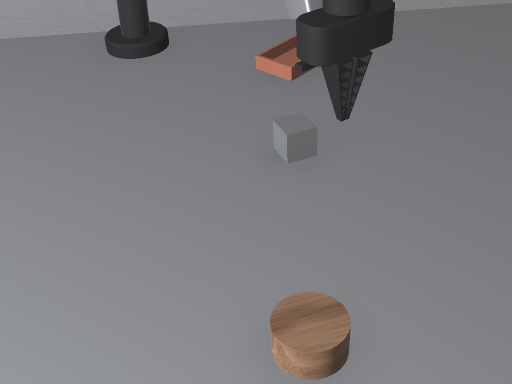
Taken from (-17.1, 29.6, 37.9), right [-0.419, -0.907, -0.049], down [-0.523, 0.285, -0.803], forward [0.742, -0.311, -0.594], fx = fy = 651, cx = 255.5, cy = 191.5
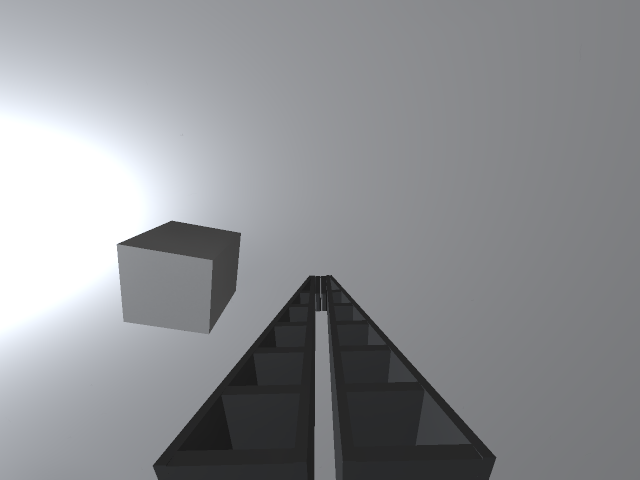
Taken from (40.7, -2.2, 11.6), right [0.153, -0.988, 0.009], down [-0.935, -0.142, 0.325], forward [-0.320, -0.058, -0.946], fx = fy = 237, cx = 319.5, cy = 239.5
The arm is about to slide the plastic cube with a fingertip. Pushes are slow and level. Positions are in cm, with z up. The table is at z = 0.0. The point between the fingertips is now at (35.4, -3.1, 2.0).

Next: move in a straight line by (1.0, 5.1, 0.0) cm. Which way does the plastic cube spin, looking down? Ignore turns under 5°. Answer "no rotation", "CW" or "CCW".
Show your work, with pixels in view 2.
The push goes from (320, 283) to (208, 247).
In view 2, it goes mostly left.
The center of mass is at (188, 272). Projected to the push's height, it's at (185, 275).
The push's line passes above the center of mass.
Pushing left, above the center of mass, turns it counterclockwise.
Answer: CCW
